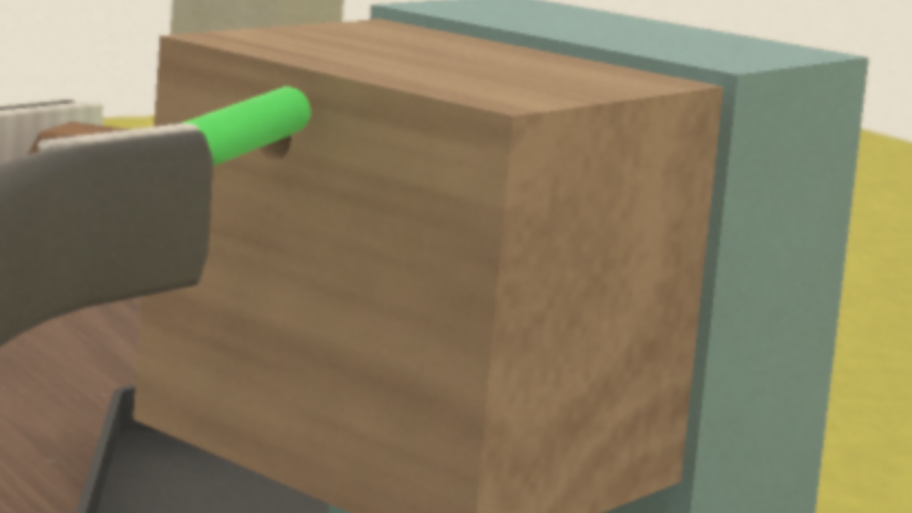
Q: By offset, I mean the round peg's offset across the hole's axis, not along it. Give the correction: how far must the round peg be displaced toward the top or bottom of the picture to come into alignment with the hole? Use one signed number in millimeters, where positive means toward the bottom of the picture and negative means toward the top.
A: +3.5 mm

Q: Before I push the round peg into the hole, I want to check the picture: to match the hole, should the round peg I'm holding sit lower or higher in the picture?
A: lower

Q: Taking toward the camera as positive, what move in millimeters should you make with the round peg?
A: -7.0 mm

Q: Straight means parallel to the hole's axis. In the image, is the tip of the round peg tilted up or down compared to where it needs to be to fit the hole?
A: up

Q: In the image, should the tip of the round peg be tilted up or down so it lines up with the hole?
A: down

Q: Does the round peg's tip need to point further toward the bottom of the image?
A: Yes

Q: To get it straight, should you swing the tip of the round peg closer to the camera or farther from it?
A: closer

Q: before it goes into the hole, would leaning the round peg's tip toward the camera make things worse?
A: no
